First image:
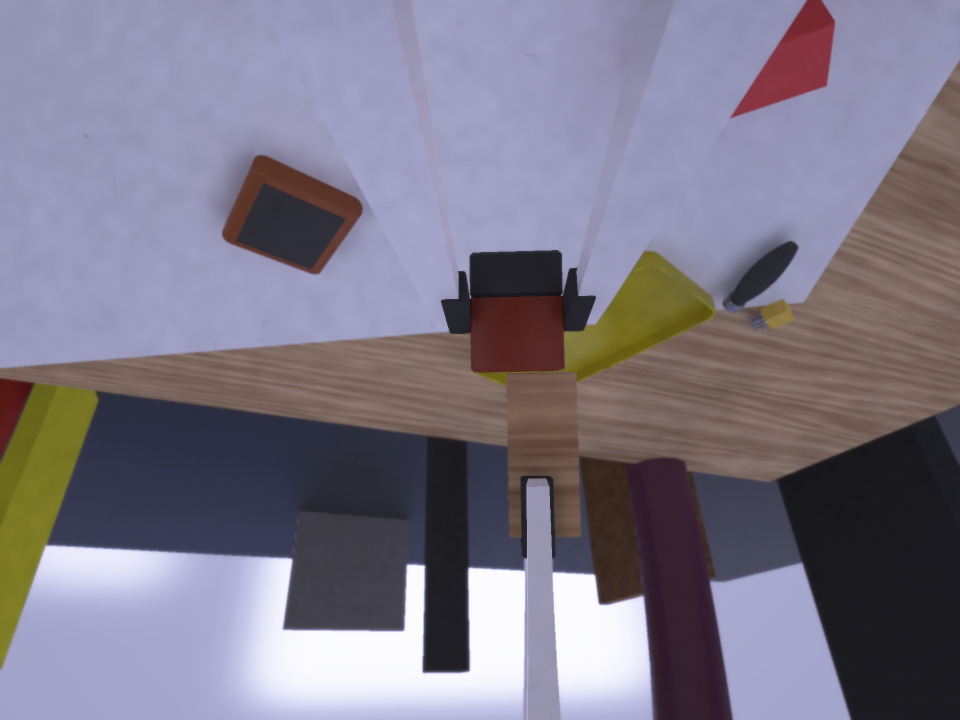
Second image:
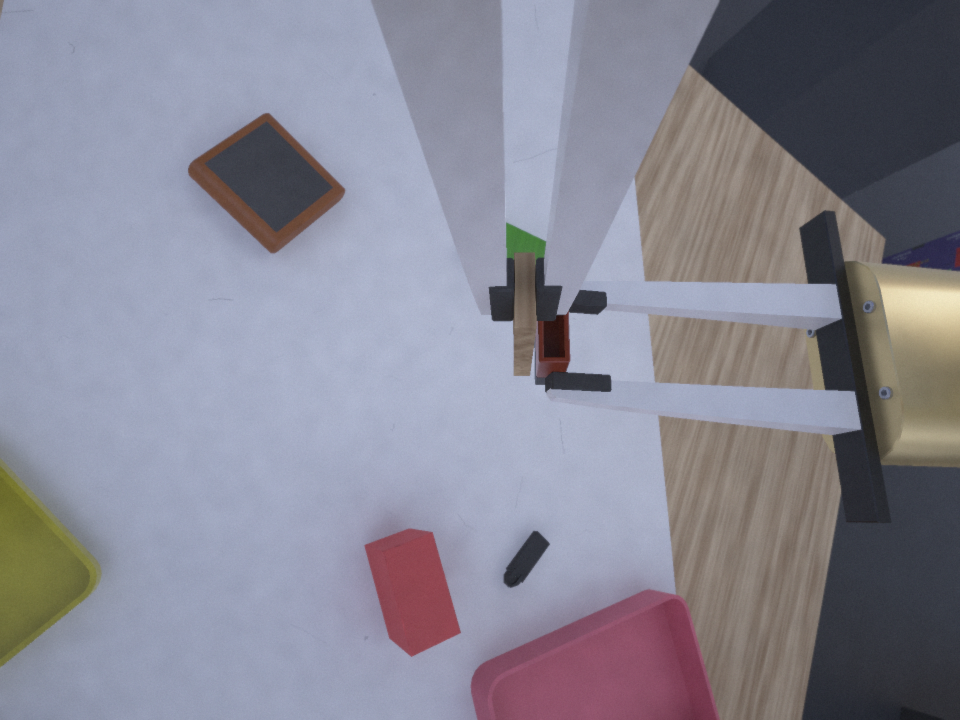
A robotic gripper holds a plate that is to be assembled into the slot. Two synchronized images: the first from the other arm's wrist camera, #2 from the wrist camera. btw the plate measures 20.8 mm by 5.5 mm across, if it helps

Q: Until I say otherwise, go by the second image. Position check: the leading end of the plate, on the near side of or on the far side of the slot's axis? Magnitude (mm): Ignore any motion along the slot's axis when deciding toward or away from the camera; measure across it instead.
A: 8.8 mm to the near side
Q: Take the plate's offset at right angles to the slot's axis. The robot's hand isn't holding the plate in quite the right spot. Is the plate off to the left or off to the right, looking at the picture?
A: It's off to the left.
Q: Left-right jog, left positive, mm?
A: -9.8 mm
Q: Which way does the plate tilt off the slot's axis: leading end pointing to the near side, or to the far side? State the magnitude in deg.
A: 0°
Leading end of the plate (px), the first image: [540, 372]
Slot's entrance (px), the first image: [517, 371]
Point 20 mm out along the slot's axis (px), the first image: [518, 441]
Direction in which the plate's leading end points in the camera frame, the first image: [-0.02, -1.00, 0.07]
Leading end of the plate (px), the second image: [521, 346]
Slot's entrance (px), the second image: [553, 325]
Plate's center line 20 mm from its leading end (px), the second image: [522, 326]
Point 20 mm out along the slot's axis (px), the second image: [558, 303]
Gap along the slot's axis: 0.1 mm
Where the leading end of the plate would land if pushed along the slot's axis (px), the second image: [521, 346]
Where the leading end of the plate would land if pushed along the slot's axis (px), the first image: [540, 372]
